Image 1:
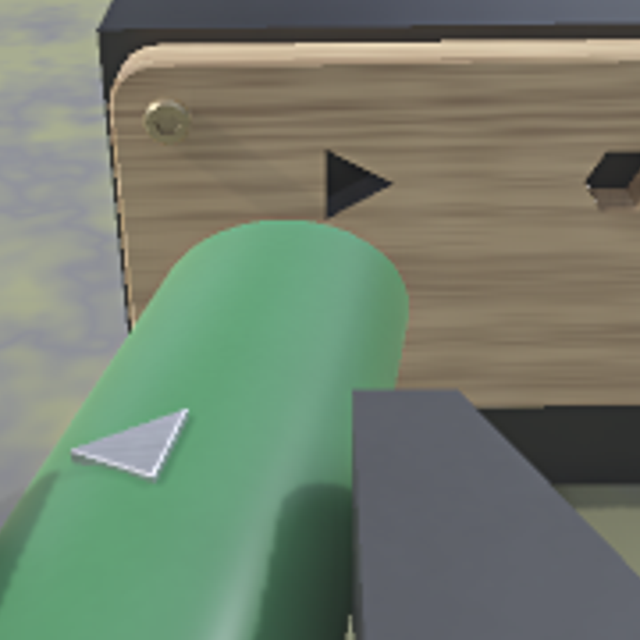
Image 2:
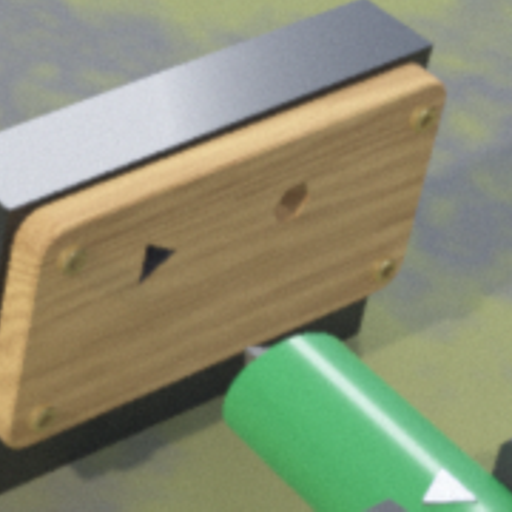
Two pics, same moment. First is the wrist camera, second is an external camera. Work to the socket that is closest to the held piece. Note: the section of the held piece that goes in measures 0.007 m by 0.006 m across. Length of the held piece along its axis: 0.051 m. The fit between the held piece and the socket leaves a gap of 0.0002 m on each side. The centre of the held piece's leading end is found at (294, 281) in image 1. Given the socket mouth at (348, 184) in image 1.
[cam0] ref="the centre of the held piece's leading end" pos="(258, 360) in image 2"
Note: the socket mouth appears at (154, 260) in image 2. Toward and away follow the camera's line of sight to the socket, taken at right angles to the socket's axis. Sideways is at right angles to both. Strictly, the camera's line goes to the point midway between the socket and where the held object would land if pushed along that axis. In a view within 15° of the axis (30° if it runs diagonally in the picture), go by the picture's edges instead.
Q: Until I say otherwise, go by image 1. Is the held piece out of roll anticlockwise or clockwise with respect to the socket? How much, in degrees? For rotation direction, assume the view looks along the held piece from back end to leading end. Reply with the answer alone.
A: Anticlockwise, 10.8°
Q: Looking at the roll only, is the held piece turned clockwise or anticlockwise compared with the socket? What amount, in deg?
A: Anticlockwise, 10.8°
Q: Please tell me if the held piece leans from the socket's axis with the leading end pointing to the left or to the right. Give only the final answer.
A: Right
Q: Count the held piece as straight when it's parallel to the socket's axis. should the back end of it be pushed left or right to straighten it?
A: right
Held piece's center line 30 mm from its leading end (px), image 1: (199, 509)
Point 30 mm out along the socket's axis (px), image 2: (318, 398)
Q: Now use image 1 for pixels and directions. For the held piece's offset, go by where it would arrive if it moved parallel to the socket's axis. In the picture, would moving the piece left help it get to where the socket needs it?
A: No
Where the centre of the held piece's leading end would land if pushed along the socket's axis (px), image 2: (132, 253)
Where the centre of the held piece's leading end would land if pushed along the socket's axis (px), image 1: (299, 156)
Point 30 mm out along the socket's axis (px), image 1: (355, 361)
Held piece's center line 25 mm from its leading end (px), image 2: (388, 481)
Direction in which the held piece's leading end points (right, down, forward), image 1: [0.15, -0.37, 0.92]
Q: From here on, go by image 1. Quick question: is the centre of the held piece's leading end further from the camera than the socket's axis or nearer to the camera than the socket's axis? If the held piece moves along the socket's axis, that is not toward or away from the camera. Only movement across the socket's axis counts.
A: Nearer
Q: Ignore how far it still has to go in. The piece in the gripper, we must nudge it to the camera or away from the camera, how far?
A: Away from the camera, 3 mm.
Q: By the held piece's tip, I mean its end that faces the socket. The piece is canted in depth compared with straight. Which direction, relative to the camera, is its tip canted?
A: Away from the camera
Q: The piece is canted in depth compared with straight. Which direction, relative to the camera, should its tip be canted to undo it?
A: Toward the camera
